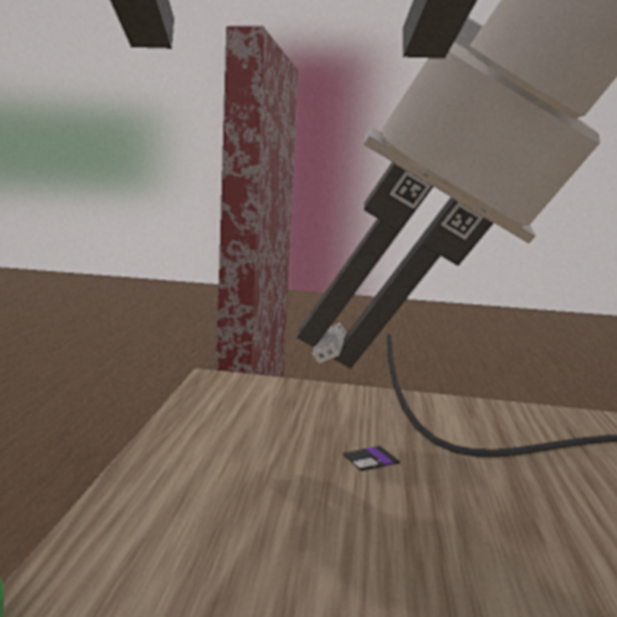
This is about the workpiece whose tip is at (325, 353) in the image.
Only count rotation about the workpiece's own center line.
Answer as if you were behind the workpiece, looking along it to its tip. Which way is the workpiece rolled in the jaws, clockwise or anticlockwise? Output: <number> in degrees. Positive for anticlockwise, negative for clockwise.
25.3

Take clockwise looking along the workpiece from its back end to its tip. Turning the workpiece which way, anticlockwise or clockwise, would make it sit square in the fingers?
clockwise
